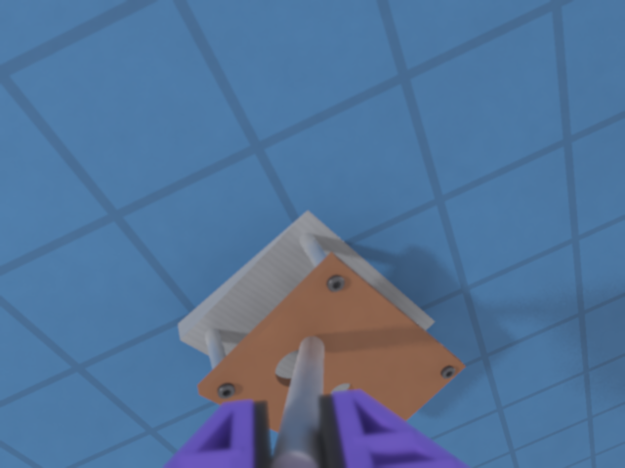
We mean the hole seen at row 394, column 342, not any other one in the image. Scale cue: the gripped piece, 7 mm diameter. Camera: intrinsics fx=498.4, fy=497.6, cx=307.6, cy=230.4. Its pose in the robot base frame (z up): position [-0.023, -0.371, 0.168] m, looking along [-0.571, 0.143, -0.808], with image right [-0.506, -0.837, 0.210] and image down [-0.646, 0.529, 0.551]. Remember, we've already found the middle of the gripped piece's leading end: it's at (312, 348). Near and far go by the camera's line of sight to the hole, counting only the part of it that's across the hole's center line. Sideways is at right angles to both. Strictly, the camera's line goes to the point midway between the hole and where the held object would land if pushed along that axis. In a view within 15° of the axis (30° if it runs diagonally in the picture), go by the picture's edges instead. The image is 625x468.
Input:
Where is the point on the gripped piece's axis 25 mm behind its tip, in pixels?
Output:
(308, 372)
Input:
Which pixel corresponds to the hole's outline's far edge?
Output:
(346, 402)
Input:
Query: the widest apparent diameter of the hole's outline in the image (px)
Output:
27
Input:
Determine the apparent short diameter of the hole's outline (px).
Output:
18
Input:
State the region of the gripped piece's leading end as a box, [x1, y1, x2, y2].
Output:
[300, 336, 324, 360]
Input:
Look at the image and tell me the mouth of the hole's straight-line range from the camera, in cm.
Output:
17.2 cm
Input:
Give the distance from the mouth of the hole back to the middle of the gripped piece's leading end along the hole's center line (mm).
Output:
3.5
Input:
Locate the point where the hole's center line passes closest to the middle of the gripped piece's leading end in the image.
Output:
(346, 402)
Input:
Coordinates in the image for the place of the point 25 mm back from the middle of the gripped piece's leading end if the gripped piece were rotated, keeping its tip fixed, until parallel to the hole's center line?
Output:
(344, 414)
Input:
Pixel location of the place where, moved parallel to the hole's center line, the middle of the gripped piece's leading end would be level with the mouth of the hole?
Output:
(308, 340)
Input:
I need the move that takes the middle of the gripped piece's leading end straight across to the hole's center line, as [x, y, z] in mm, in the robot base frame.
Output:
[-28.2, 4.0, 1.3]
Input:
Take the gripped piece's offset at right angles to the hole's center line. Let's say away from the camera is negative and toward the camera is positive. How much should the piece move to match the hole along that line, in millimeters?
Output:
-28.5 mm
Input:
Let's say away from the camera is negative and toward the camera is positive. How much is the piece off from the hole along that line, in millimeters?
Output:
+28.5 mm
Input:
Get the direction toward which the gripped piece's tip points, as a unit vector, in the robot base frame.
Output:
[-0.60, 0.11, -0.80]
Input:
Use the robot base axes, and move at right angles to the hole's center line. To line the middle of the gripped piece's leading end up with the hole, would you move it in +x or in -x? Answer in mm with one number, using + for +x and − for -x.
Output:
-28.2
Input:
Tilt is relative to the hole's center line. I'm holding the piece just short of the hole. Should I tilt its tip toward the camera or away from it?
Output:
Toward the camera.
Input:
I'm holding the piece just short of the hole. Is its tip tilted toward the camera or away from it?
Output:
Away from the camera.
